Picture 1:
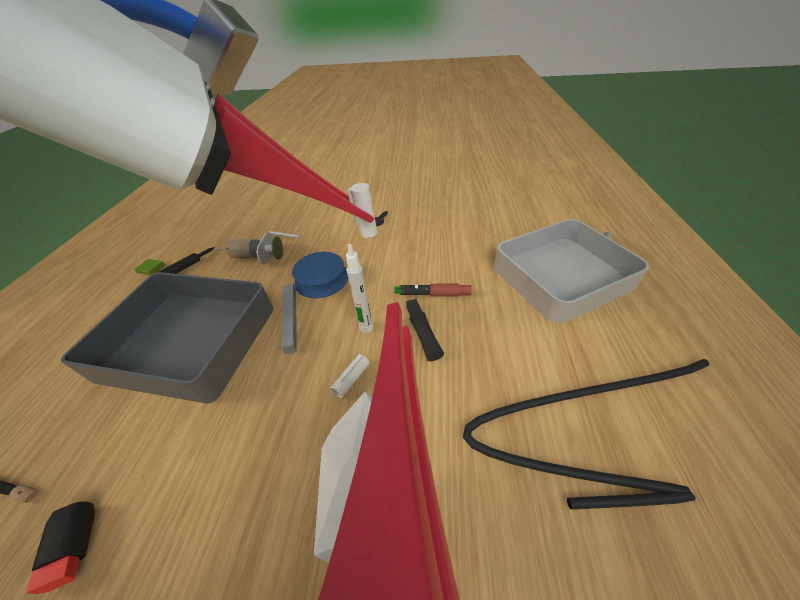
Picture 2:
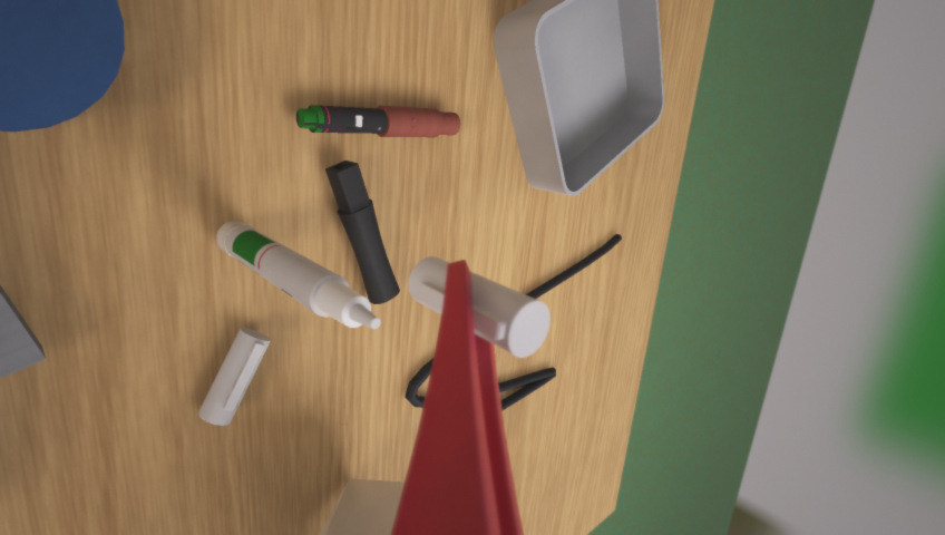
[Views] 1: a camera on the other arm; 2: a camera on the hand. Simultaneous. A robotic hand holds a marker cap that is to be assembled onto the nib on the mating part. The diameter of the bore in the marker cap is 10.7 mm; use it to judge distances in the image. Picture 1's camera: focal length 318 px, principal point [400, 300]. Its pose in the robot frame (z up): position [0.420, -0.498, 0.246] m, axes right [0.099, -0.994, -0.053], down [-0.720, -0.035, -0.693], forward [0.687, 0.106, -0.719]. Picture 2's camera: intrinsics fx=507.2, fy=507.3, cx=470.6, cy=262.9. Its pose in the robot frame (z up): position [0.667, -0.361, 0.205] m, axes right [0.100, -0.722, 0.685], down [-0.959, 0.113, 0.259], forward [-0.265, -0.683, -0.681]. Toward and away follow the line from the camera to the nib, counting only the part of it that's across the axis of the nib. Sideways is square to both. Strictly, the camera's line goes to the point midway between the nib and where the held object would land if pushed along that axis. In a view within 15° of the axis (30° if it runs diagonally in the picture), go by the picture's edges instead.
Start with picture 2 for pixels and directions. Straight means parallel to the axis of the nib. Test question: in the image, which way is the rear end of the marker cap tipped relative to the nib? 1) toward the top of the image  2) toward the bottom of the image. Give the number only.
2

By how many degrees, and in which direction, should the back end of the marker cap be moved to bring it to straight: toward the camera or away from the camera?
3°, away from the camera

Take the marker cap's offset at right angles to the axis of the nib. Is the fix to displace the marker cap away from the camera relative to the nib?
No

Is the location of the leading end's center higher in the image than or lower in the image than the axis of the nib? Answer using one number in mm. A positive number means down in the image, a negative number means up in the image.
-16.7

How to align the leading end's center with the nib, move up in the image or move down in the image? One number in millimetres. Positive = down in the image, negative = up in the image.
16.7
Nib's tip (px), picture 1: [349, 245]
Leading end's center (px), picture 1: [369, 233]
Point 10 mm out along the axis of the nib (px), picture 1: [347, 234]
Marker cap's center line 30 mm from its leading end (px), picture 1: [361, 197]
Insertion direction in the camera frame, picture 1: [0.05, 0.69, 0.72]
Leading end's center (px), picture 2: [428, 279]
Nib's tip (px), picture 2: [375, 323]
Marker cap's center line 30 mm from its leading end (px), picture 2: [505, 317]
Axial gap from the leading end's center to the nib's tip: 3.4 mm
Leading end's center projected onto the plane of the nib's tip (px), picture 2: [420, 276]
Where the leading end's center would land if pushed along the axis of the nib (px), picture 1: [369, 236]
